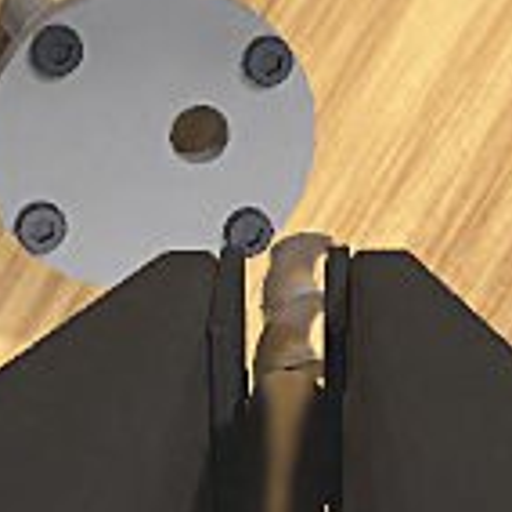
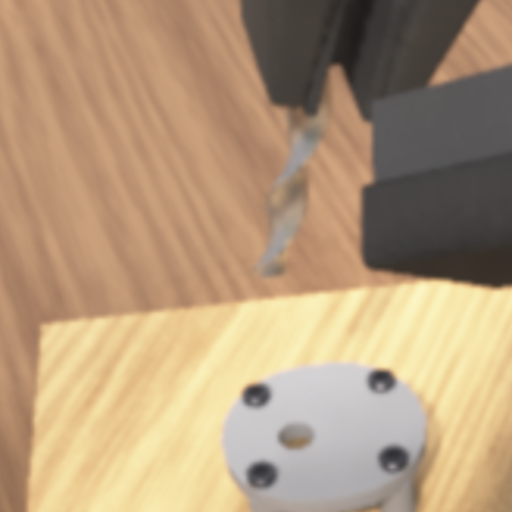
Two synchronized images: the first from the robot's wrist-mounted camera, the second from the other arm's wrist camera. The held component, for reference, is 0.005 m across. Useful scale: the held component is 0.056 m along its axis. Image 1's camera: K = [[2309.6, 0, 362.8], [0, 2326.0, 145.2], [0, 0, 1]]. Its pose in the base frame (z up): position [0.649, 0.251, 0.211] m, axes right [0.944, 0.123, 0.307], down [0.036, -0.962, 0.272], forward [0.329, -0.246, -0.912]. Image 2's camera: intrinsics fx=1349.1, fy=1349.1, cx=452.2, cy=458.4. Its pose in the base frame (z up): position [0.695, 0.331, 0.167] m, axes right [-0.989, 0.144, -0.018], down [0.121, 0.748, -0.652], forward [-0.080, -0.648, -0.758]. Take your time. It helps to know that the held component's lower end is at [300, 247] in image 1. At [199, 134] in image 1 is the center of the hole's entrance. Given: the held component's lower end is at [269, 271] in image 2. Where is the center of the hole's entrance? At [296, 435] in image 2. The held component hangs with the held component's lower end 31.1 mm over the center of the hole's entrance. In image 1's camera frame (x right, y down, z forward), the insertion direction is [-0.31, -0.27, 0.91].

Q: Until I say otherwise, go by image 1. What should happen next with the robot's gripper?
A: Tilt the held component's tail end 18 degrees right, pivoting on its leading end. Then push it straight in.
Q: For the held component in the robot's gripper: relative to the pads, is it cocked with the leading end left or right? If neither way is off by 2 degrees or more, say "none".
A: none
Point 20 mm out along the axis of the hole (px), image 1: [261, 203]
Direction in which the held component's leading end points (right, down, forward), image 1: [0.00, -0.27, 0.96]
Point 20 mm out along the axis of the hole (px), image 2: [280, 335]
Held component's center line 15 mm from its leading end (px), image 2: [293, 173]
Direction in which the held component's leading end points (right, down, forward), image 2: [-0.28, 0.68, 0.68]
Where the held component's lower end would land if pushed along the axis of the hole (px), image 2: [296, 435]
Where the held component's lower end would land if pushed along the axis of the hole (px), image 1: [199, 134]
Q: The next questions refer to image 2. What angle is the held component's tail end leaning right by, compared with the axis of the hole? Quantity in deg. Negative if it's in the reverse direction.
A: 18
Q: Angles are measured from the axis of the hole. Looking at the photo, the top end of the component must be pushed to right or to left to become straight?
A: left
